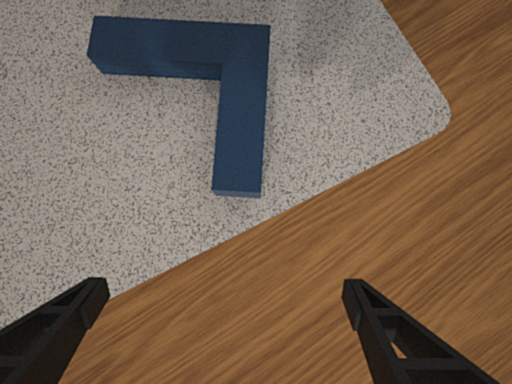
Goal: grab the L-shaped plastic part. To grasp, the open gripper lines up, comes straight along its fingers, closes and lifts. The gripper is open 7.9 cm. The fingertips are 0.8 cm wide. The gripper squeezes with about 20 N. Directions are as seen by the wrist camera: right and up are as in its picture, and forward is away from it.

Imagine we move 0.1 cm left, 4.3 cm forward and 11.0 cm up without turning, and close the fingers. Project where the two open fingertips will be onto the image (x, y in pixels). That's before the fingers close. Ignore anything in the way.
(150, 30) and (313, 31)

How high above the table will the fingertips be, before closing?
5.0 cm

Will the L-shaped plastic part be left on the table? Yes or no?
Yes
